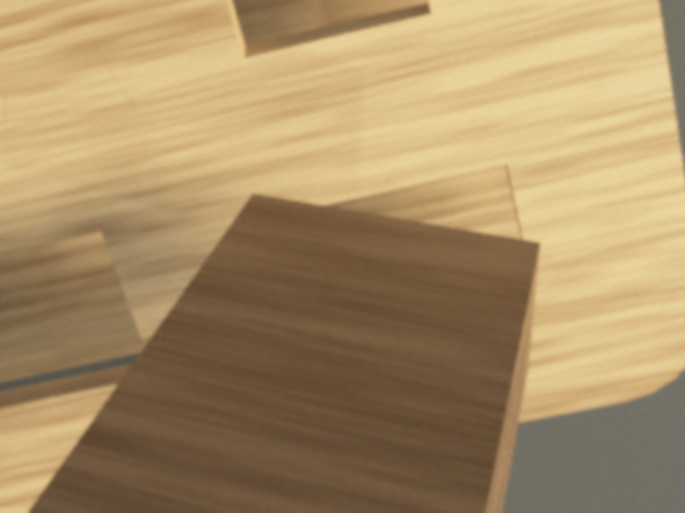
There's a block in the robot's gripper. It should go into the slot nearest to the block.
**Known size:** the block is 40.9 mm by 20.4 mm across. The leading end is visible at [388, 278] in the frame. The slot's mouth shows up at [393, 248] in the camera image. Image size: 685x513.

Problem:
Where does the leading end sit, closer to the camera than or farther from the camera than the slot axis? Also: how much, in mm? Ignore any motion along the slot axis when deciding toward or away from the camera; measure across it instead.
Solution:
Closer, 11 mm
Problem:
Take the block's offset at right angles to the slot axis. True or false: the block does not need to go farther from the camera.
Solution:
False
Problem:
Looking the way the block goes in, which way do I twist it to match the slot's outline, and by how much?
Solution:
Counterclockwise, 15°
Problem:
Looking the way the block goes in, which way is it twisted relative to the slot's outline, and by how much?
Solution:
Clockwise, 15°
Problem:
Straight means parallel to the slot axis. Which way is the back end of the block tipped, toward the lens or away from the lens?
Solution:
Toward the lens
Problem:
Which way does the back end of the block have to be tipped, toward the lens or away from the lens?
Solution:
Away from the lens
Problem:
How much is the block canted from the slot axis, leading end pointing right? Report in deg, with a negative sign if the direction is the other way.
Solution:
17
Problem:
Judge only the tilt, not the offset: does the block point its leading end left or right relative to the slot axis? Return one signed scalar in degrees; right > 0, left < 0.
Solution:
17
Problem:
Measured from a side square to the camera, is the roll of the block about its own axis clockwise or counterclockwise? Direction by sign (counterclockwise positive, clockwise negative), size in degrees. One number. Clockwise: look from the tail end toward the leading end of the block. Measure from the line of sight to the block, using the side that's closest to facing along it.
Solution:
17
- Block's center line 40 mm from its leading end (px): [304, 480]
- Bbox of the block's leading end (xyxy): [253, 192, 541, 366]
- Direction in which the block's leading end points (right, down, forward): [0.31, -0.34, 0.89]
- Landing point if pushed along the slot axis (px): [377, 191]
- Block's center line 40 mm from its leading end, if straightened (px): [417, 496]
